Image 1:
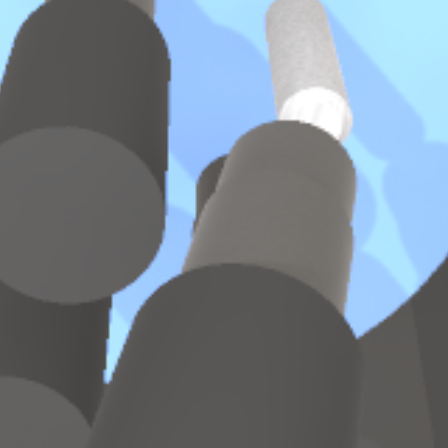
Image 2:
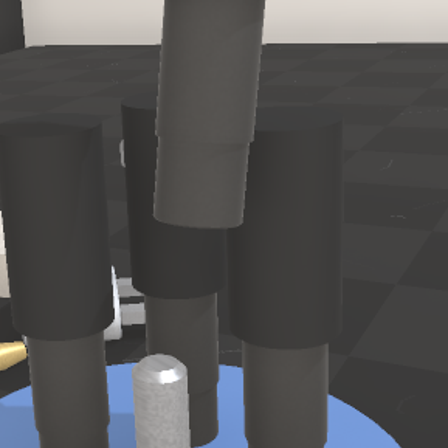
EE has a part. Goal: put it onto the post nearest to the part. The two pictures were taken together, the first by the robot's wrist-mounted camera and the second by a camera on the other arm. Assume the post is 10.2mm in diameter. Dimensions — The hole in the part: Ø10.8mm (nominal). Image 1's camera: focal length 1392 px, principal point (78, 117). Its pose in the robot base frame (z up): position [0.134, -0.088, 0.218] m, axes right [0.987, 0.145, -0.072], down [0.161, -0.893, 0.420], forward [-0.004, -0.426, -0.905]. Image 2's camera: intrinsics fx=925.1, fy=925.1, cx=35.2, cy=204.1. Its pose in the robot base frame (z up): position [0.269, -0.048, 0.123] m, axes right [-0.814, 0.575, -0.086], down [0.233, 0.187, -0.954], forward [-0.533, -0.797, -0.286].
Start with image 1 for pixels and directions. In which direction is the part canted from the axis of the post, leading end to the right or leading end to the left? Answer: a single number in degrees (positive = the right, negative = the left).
10
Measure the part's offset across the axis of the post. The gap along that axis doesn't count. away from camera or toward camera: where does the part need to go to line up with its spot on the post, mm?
away from camera, 6.8 mm
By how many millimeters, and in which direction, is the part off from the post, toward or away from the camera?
6.8 mm toward the camera
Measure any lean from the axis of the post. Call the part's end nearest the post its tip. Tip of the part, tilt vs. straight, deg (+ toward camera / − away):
-3°
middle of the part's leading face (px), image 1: (289, 179)
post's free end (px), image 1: (316, 126)
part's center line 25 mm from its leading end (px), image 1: (263, 287)
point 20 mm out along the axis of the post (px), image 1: (329, 195)
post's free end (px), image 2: (158, 362)
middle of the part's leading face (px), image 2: (197, 220)
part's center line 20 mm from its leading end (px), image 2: (206, 106)
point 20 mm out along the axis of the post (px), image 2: (153, 261)
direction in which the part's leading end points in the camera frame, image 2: [-0.05, 0.98, 0.18]
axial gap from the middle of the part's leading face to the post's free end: 27.2 mm
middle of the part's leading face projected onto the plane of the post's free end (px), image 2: (202, 360)
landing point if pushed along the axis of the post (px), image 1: (276, 86)
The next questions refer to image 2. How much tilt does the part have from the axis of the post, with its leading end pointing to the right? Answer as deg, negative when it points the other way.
-7
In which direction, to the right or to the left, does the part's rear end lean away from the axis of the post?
right
